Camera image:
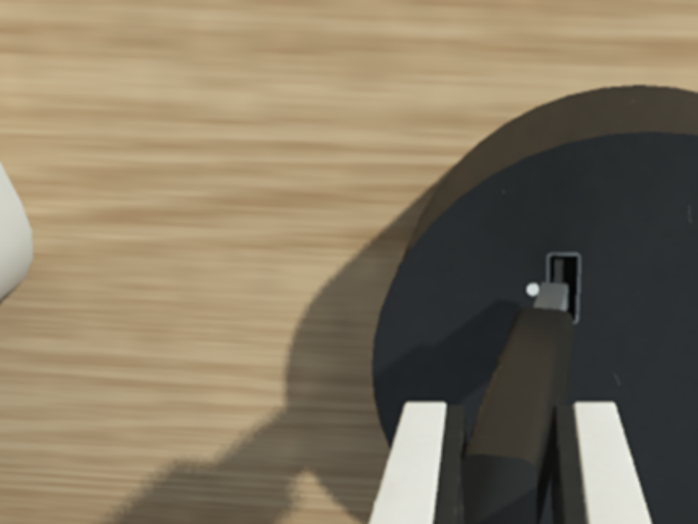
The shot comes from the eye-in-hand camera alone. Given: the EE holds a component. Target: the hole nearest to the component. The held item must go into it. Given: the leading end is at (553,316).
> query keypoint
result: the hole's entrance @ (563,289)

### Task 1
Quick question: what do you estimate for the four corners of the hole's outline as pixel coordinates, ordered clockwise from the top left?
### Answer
(549,254), (578,255), (576,321), (548,321)
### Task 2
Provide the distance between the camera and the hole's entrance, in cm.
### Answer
13.9 cm
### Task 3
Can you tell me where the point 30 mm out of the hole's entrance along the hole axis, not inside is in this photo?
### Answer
(559,380)
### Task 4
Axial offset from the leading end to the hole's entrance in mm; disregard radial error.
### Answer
8.1 mm
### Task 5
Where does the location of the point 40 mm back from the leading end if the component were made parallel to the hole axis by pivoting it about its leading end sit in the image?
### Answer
(544,461)
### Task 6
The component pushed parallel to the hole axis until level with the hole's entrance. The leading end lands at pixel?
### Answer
(554,294)
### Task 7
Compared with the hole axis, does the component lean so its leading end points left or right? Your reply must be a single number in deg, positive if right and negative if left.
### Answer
6
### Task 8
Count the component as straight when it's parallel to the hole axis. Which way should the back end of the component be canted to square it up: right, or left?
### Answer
It should be canted right.
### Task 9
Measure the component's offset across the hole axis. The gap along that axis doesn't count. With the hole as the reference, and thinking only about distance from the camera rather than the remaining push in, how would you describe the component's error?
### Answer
Further from the camera than the target
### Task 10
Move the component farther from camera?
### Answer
No
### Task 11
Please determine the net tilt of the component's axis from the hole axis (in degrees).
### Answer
6 degrees
